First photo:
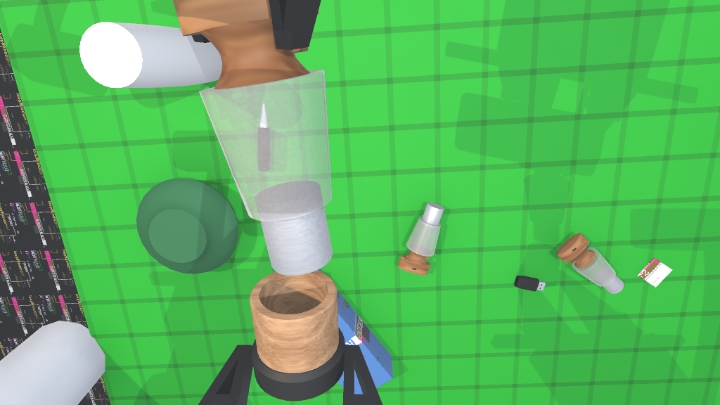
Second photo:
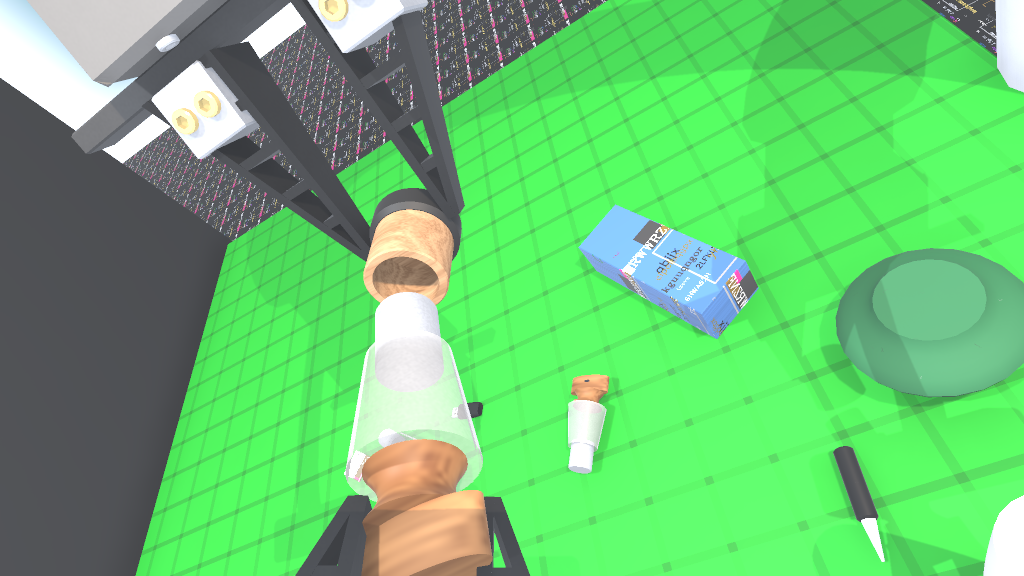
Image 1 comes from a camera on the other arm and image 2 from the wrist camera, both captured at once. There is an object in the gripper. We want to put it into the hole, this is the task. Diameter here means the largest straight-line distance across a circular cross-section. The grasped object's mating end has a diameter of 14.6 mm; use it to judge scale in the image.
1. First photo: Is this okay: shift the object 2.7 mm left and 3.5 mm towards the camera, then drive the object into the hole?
No. Swing the object's back end 7° right and 7° towards the camera, pivoting on its leading end. Then make that move, and guide it straight in.
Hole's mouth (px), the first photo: (293, 291)
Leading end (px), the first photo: (302, 260)
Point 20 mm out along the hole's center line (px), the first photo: (286, 216)
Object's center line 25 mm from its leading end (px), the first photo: (280, 158)
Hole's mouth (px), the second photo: (406, 282)
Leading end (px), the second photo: (406, 313)
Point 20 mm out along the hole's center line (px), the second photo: (393, 345)
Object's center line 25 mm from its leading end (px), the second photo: (411, 398)
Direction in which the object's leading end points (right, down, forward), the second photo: [-0.16, -0.67, 0.73]
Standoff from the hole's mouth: 6.0 mm
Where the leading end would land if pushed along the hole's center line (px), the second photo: (410, 296)
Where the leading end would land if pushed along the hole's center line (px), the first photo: (304, 281)

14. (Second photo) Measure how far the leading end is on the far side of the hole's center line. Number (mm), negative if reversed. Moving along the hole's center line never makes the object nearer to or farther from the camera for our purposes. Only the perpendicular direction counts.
4.2

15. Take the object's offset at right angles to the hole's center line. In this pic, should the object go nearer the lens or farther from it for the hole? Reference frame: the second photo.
Nearer
